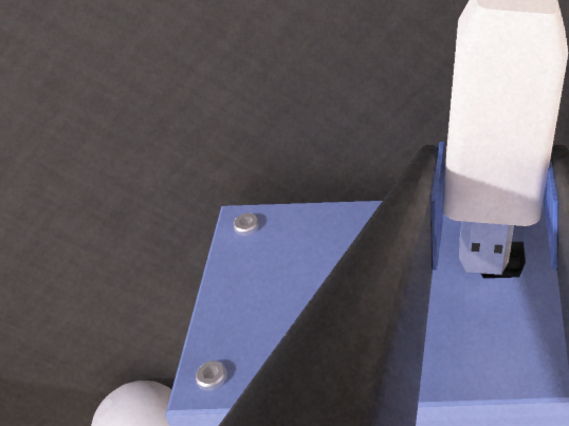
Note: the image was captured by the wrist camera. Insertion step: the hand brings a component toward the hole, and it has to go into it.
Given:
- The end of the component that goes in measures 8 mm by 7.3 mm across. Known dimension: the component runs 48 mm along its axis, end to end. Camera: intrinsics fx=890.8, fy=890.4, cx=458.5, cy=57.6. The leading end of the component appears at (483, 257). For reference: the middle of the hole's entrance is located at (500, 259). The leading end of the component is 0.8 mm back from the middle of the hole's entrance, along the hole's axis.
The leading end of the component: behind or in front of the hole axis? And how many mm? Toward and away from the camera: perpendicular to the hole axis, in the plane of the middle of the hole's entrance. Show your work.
Tip at (483, 257), hole at (500, 259)
Gap along the axis ≈ 0.8 mm
Pushed straight in, it lands at (483, 260)
Its miss has a component of 1.1 px toward the viewer
Scale that way ≈ 4.79 px/mm
Offset = 1.1 / 4.79 = 0.2 mm
Final answer: 0.2 mm in front
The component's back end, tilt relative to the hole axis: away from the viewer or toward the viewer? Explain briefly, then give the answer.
Tip at (483, 257)
30 mm back along its center line: (503, 106)
If it were straight, that would be at (481, 114)
The difference has a component of 9.3 px away from the viewer
At about 4.5 px/mm, that's 9.3 / 4.5 = 2.1 mm
Its back end leans asin(2.1 / 30) = 4° that way, so its tip points toward the viewer
Final answer: Away
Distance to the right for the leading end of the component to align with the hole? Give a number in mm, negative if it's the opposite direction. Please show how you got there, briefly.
Tip at (483, 257), hole at (500, 259)
Gap along the axis ≈ 0.8 mm
Pushed straight in, it lands at (483, 260)
Its miss has a component of 16.4 px to the left
Scale that way ≈ 6.18 px/mm
Offset = 16.4 / 6.18 = 2.7 mm
Final answer: 2.7
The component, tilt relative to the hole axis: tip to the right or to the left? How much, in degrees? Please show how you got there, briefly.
Tip at (483, 257)
30 mm back along its center line: (503, 106)
If it were straight, that would be at (481, 114)
The difference has a component of 21.9 px to the right
At about 7.04 px/mm, that's 21.9 / 7.04 = 3.1 mm
Its back end leans asin(3.1 / 30) = 6° that way, so its tip points to the left
Final answer: 6° left
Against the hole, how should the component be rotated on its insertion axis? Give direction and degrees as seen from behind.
Anticlockwise 3°
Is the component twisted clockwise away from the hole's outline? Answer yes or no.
Yes
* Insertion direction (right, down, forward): [0.03, 0.81, 0.59]
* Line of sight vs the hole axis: 41°
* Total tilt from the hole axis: 7°
